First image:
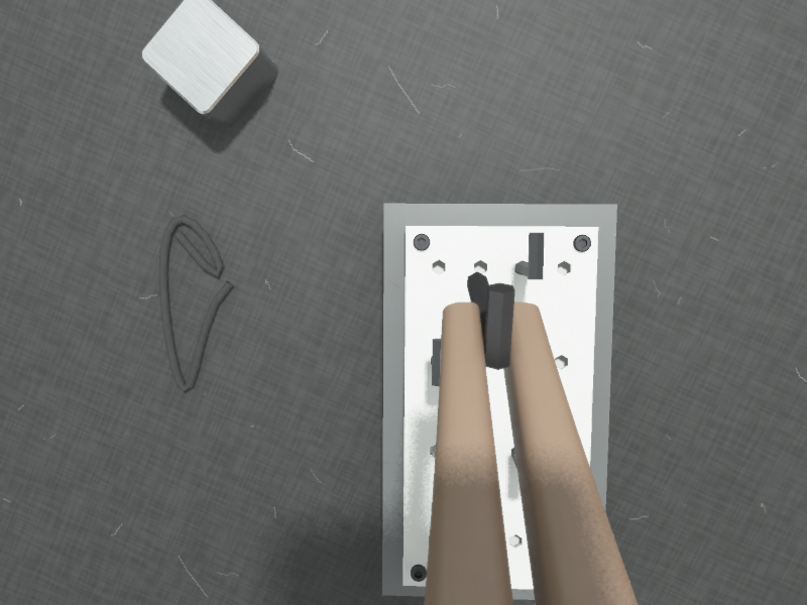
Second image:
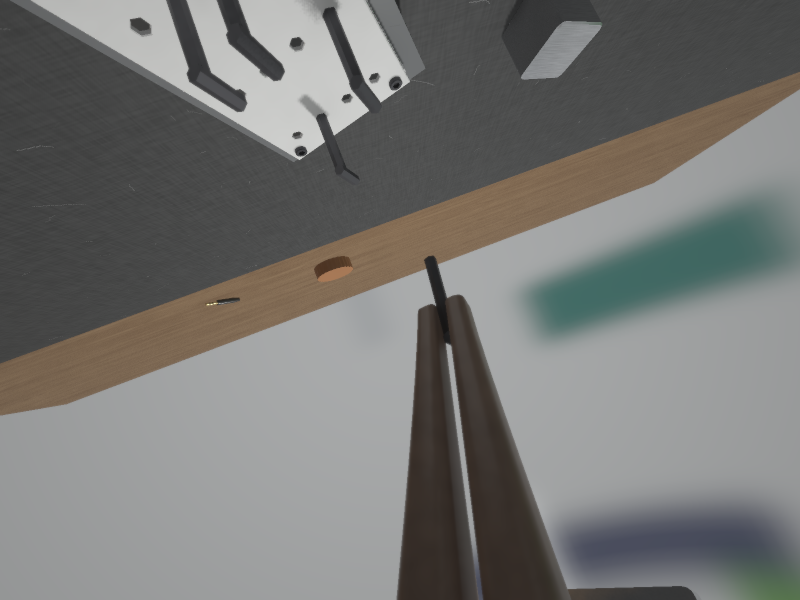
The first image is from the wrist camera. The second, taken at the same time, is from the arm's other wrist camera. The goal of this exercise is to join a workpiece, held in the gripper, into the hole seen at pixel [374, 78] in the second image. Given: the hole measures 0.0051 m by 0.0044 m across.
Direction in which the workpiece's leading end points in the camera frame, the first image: [0.00, -0.39, 0.92]

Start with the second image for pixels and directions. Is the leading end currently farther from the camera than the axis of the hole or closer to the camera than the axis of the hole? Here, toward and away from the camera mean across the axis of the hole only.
Farther
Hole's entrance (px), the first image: (438, 267)
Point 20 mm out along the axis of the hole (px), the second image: (392, 120)
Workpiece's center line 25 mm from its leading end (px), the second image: (446, 318)

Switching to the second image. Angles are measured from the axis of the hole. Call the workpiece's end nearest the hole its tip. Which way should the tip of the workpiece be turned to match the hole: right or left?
Left
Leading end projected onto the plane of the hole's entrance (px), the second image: (360, 88)
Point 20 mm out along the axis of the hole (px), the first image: (439, 269)

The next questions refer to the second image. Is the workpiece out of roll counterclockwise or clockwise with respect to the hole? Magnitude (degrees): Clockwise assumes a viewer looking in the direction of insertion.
0°
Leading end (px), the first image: (476, 281)
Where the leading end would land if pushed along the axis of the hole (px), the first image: (460, 267)
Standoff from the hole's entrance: 77.8 mm

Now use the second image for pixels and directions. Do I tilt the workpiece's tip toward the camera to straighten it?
Yes.

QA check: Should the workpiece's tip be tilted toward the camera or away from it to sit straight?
The tip should be tilted 17° toward the camera.
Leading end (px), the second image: (429, 258)

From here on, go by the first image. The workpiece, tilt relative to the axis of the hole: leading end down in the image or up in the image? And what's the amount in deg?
Up, 18°

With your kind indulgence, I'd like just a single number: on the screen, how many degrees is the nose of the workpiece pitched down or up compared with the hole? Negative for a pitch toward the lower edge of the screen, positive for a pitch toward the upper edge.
+18°
